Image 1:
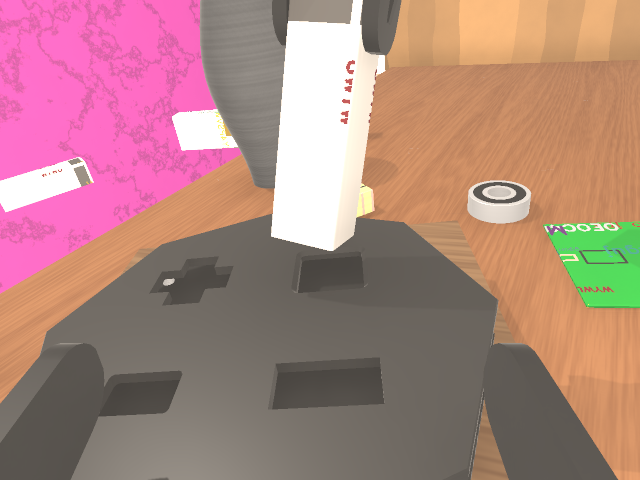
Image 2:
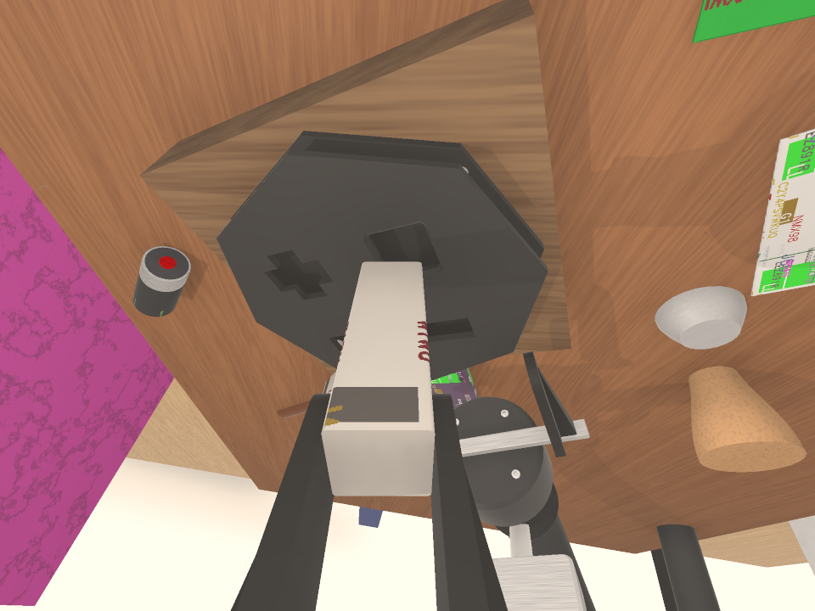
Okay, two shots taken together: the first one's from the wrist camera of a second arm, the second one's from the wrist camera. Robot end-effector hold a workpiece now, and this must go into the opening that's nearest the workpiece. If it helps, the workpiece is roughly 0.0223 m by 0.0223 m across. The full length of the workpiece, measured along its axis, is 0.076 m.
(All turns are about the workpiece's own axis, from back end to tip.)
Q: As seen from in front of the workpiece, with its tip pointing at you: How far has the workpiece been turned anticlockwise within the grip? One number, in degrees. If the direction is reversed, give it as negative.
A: 0
